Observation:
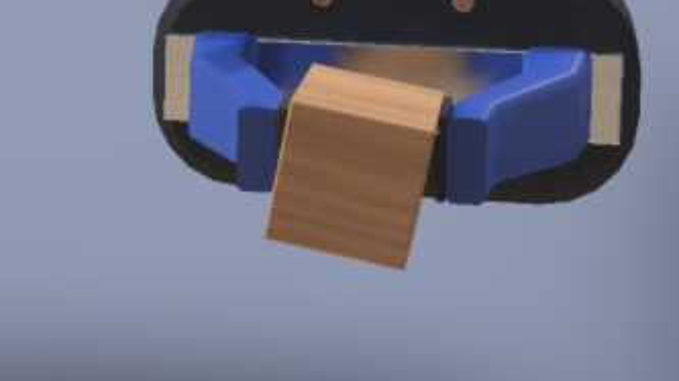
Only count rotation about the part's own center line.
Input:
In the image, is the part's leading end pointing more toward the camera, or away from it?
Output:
Toward
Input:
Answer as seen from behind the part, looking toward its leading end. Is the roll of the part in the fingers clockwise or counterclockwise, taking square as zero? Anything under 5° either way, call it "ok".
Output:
Counterclockwise
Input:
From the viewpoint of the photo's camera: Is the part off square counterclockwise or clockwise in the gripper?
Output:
Clockwise
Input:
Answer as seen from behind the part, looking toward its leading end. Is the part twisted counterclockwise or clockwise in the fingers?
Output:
Counterclockwise
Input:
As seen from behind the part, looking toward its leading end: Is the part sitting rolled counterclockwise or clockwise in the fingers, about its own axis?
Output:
Counterclockwise
